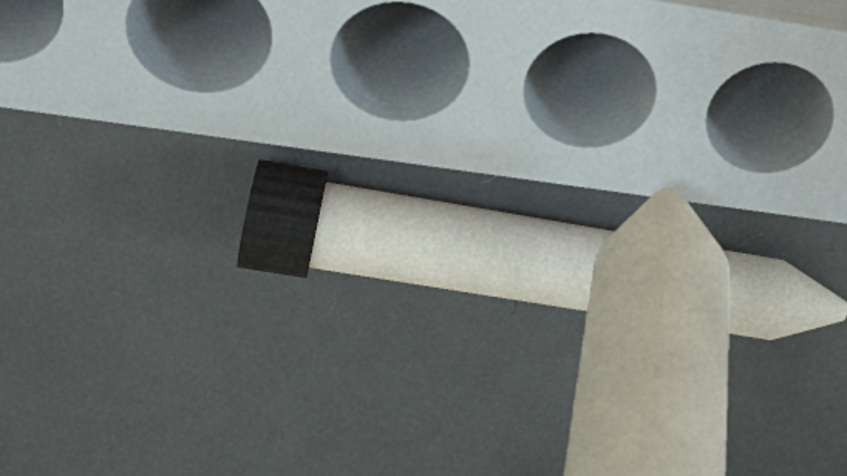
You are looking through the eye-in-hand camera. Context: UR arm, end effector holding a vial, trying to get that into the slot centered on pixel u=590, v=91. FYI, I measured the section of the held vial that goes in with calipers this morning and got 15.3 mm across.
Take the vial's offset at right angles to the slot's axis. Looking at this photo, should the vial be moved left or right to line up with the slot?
It should be moved left.
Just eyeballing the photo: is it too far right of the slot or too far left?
It's too far right.
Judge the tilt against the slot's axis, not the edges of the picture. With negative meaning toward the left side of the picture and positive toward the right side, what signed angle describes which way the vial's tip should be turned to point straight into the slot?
-7.4°
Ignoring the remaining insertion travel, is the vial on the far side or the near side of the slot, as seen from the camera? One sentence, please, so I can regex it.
It is on the far side.
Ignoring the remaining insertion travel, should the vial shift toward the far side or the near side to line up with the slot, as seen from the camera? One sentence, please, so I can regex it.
It should shift toward the near side.
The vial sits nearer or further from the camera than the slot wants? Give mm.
Further, 10.4 mm.
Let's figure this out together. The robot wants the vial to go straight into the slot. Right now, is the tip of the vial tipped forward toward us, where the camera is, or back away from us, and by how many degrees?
Forward toward us, 1.8 degrees.
